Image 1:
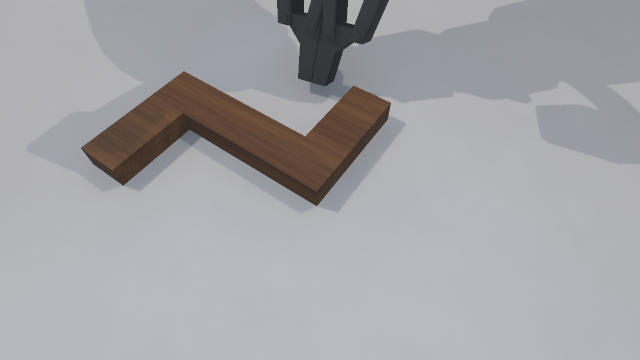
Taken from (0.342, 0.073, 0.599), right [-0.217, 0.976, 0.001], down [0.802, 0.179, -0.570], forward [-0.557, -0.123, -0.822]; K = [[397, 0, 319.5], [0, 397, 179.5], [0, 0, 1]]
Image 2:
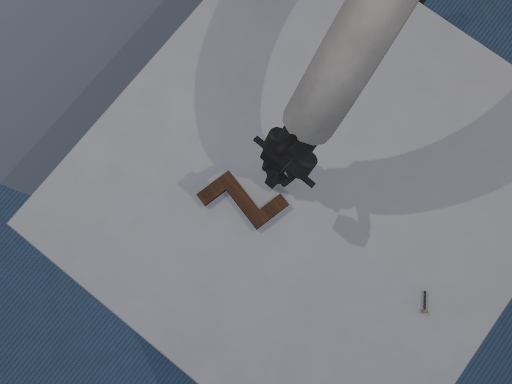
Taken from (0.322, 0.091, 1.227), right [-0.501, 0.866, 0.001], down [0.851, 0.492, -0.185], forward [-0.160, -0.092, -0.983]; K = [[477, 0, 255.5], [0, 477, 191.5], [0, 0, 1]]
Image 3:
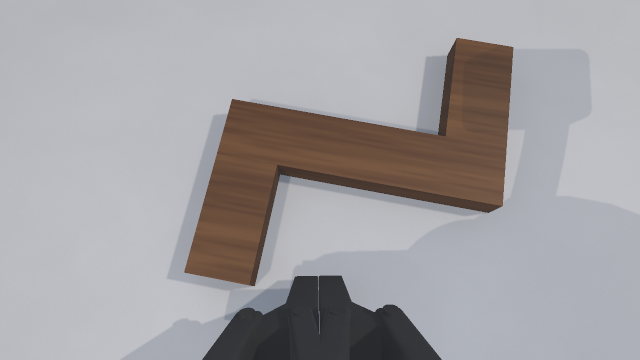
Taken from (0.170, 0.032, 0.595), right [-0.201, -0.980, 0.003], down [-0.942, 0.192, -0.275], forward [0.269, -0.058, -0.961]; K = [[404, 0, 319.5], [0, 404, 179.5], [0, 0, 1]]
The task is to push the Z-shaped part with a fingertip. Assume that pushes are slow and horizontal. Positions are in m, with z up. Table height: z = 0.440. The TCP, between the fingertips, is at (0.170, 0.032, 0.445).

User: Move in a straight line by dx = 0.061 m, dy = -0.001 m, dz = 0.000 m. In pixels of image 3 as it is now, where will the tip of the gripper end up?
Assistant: (289, 139)

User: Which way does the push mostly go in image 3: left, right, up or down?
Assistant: up

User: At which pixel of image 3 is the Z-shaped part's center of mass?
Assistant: (360, 156)

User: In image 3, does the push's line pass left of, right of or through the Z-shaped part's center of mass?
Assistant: Left of it

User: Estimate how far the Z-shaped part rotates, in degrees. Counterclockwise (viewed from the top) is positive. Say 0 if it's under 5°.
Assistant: -17

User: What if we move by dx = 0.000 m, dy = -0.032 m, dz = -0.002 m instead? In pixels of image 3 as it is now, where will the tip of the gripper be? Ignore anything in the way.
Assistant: (405, 277)

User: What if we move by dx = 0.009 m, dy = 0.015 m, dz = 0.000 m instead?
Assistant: (273, 279)
